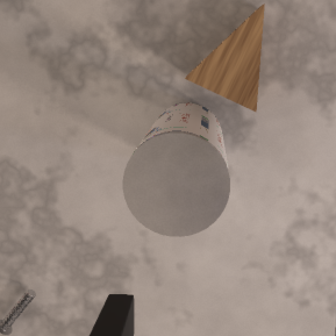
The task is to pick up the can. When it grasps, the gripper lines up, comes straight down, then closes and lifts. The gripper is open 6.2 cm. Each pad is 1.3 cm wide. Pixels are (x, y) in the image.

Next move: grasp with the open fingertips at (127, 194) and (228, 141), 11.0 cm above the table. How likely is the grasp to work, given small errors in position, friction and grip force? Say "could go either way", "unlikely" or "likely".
likely
